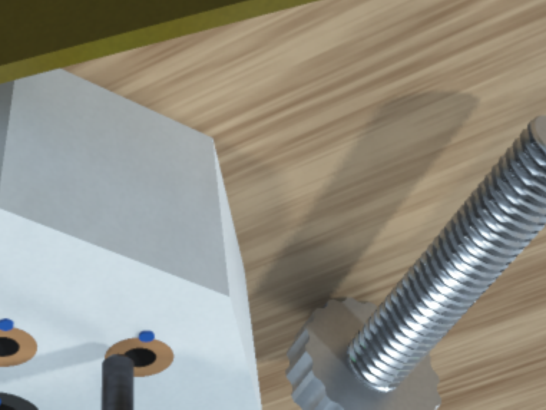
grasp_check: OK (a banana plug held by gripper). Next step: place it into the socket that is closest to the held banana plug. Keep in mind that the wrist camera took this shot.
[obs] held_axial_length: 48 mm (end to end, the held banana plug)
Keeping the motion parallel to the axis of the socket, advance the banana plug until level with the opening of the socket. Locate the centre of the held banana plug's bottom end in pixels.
(118, 345)
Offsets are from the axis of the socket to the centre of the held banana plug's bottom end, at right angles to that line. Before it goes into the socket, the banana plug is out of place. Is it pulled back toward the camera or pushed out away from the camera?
Pulled back
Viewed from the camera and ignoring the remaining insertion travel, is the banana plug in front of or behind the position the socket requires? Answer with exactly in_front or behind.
in_front
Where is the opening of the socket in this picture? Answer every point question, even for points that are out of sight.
(139, 357)
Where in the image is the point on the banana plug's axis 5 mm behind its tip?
(117, 398)
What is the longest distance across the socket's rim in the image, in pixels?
35 px
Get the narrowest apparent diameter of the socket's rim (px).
20 px
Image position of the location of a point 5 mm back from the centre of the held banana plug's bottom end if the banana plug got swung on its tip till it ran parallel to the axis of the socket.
(117, 397)
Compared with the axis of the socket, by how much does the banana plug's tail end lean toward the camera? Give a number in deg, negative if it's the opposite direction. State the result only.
-4
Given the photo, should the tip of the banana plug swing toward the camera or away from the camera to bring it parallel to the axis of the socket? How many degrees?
Away, 4°
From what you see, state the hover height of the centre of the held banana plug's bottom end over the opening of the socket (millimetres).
2 mm
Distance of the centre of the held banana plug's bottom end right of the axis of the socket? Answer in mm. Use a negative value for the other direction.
-3
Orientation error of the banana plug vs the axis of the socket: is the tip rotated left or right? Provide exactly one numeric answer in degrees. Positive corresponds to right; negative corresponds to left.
0
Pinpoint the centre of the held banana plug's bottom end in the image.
(117, 359)
